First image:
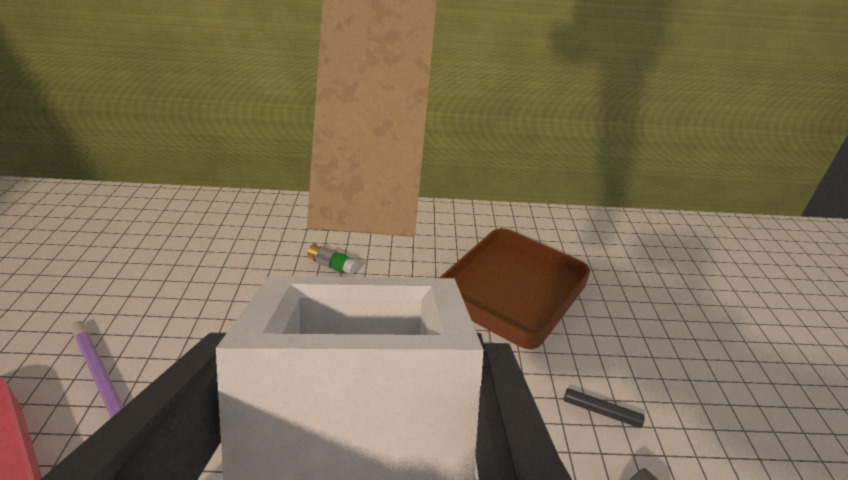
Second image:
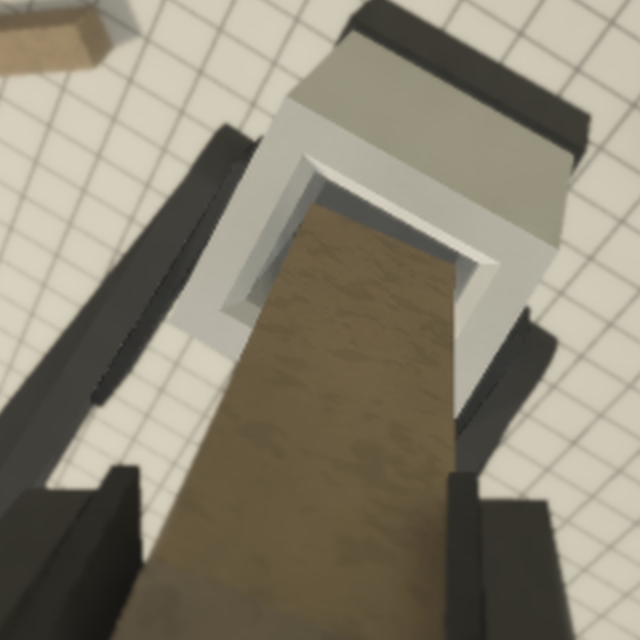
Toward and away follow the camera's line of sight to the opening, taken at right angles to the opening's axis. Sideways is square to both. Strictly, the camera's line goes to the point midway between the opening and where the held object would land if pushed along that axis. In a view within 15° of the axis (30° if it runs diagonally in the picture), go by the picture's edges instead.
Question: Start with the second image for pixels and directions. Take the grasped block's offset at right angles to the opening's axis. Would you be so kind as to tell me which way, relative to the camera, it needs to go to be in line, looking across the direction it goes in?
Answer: Away from the camera
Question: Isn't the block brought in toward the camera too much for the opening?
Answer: Yes
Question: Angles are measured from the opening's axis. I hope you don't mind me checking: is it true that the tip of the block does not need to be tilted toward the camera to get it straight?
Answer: No
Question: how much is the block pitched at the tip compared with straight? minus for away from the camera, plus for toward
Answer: -7°
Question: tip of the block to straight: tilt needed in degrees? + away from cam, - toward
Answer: -7°
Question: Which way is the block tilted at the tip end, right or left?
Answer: Left
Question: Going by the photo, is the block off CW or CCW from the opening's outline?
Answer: It's off 4° CCW.
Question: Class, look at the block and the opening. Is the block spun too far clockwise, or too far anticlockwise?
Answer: anticlockwise
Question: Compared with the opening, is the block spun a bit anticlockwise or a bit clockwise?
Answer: anticlockwise
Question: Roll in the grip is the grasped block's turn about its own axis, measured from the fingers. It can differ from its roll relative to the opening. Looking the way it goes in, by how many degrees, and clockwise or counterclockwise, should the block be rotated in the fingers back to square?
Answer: It should be rotated 23° counterclockwise back to square.
